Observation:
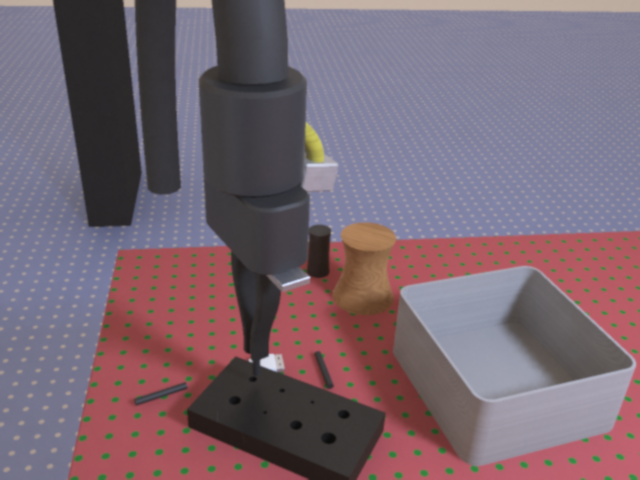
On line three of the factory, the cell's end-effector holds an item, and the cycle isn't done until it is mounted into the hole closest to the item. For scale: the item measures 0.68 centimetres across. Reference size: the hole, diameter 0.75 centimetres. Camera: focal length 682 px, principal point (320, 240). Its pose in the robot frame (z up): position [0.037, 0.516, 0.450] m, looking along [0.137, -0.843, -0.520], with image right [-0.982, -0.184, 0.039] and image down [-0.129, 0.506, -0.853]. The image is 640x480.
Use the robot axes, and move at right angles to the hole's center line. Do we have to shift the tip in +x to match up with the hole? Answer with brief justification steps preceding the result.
Move right ≈ -3.4 mm, along [-0.96, -0.27, 0.00]
Move away from the camera ≈ 4.7 mm, along [0.27, -0.96, 0.00]
x: -3.4 × -0.96 + 4.7 × 0.27 = 4.5 mm
=> yes
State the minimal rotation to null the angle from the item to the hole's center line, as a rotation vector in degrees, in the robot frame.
[0, 0, 0]
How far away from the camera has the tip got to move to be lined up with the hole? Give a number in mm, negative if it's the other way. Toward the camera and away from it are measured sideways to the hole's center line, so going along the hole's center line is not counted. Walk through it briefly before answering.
Tip at (256, 373), hole at (252, 379)
Gap along the axis ≈ 11.2 mm
Pushed straight in, it lands at (256, 382)
Its miss has a component of 3.7 px towards the camera
Scale that way ≈ 0.78 px/mm
Offset = 3.7 / 0.78 = 4.7 mm
=> 4.7
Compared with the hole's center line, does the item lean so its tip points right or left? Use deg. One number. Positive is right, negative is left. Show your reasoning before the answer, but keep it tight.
Tip at (256, 373)
10 mm back along its center line: (256, 364)
If it were straight, that would be at (256, 364)
The difference has a component of 0.0 px left
At about 1.15 px/mm, that's 0.0 / 1.15 = 0.0 mm
Its tail end leans asin(0.0 / 10) = 0° that way
=> 0
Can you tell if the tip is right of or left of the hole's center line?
right
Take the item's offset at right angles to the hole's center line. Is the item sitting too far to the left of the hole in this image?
No
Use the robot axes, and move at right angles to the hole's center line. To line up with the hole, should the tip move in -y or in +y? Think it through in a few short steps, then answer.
Move right ≈ -3.4 mm, along [-0.96, -0.27, 0.00]
Move away from the camera ≈ 4.7 mm, along [0.27, -0.96, 0.00]
y: -3.4 × -0.27 + 4.7 × -0.96 = -3.6 mm
=> -y
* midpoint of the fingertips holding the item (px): (256, 354)
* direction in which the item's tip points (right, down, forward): [-0.04, 0.85, 0.52]
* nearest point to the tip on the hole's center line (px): (252, 369)
